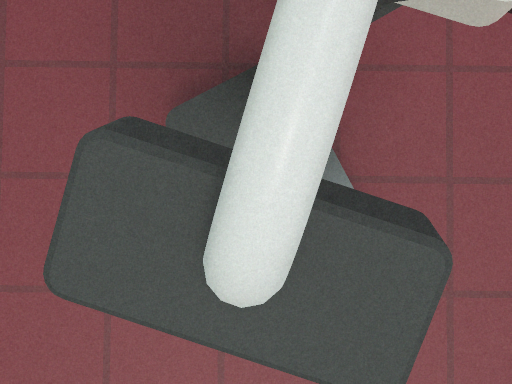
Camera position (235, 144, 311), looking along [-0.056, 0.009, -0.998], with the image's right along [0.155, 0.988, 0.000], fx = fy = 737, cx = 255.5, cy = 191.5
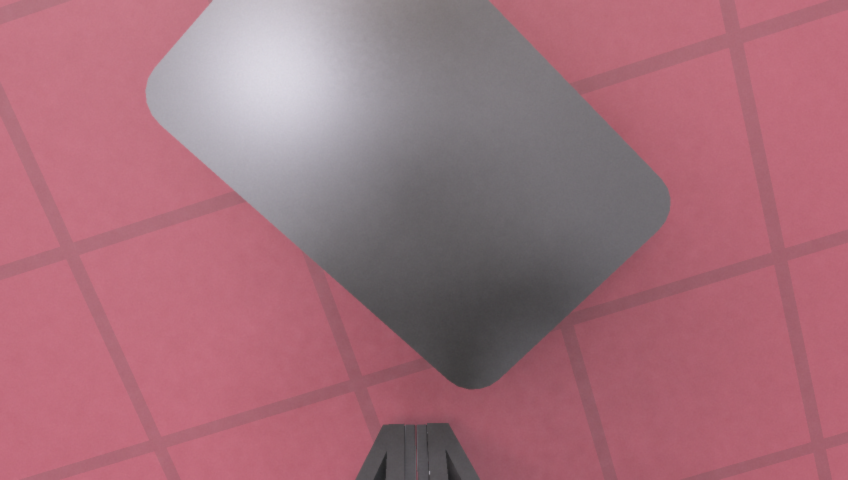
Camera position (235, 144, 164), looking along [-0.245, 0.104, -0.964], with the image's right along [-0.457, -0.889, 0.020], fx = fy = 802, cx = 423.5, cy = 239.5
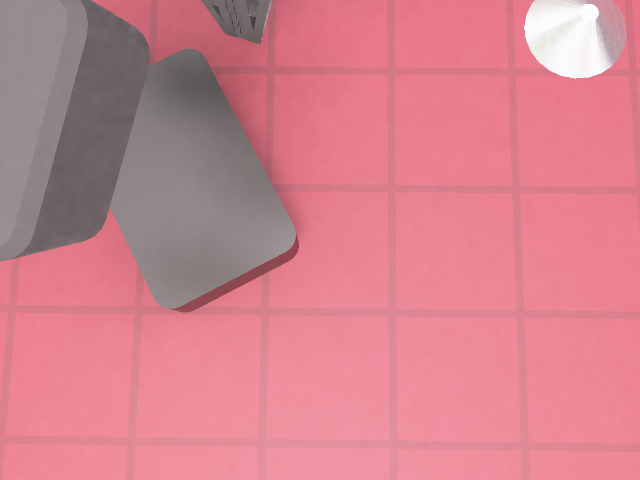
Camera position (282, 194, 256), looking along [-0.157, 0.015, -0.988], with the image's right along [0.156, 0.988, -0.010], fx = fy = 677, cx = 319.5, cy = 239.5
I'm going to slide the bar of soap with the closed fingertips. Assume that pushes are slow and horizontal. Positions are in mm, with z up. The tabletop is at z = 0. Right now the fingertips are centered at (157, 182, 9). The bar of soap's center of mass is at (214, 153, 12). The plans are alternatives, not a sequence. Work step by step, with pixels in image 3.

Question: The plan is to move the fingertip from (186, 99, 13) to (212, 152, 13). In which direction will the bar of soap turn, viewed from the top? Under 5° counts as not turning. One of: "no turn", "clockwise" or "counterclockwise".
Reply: Center of mass: (187, 183)
Path: (34, 133) to (183, 178)
Looking along the push, its line passes 1 mm left of the center of mass.
The fingertip meets that side 45° from head-on, so it slides along it, and the force ends up left of the center of mass.
That turns it clockwise.
Answer: clockwise

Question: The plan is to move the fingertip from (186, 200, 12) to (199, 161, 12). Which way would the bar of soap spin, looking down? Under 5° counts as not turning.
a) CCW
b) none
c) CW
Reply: Center of mass: (187, 183)
Path: (302, 91) to (205, 140)
Looking along the push, its line passes 12 mm right of the center of mass.
Pushing on the right turns it counterclockwise.
Answer: a
